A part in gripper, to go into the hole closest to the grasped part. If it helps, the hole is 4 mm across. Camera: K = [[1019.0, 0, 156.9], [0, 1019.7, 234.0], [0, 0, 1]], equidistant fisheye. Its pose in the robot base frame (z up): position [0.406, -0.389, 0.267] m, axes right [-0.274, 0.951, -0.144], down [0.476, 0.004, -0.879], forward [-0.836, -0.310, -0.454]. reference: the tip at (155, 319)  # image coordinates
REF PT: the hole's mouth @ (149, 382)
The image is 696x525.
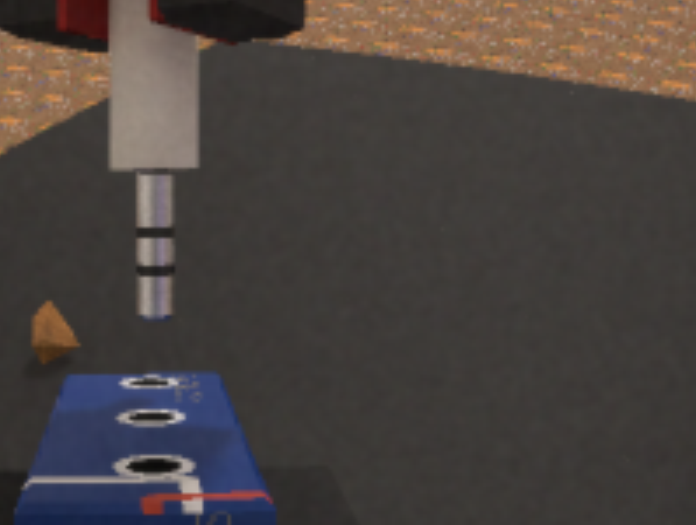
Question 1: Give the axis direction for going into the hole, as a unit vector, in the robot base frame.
[0.43, 0.00, -0.90]

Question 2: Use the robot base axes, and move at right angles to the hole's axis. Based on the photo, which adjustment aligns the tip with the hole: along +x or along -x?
-x

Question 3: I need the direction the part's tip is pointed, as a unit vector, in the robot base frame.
[0.43, 0.00, -0.90]

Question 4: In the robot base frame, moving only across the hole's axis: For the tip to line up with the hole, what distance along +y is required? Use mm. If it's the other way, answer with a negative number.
-2

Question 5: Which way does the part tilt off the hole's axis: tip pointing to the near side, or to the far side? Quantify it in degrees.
0°

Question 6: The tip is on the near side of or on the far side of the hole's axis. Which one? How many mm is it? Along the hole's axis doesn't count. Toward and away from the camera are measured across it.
5 mm to the near side

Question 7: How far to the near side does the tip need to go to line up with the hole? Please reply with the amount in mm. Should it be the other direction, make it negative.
-5

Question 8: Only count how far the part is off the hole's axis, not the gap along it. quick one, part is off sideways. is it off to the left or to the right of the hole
to the right

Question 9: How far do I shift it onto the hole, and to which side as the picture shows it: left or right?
1 mm to the left
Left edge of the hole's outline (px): (129, 383)
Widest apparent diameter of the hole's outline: 40 px
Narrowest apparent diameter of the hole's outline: 8 px
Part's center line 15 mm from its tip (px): (154, 158)
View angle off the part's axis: 82°
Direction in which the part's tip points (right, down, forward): [0.01, 1.00, 0.06]
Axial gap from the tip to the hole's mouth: 7 mm
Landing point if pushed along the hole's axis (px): (156, 393)
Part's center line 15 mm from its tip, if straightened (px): (153, 158)
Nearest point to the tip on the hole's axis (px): (148, 312)
